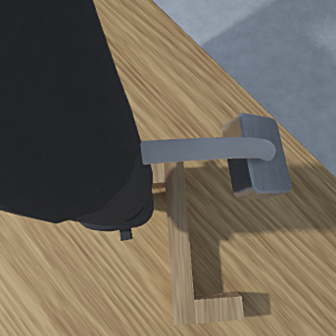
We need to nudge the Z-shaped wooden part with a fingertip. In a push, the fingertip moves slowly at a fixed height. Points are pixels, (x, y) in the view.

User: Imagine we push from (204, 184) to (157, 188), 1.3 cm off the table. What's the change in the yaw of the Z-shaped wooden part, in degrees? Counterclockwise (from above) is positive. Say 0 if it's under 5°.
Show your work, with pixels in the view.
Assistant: In the view, it goes mostly left.
The center of mass is at (179, 238).
The push's line passes above the center of mass.
Pushing left, above the center of mass, turns it counterclockwise.
Answer: 19
